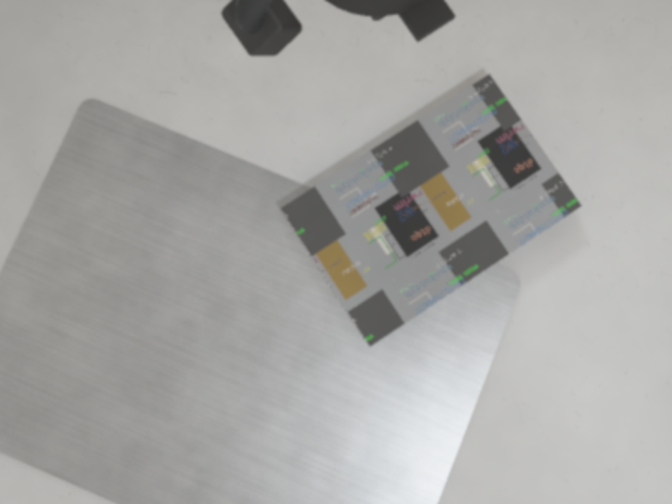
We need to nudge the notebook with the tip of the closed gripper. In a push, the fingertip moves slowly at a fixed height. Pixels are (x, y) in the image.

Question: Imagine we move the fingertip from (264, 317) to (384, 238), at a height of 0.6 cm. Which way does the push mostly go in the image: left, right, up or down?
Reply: right

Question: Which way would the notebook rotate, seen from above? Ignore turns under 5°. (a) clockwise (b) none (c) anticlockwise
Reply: b
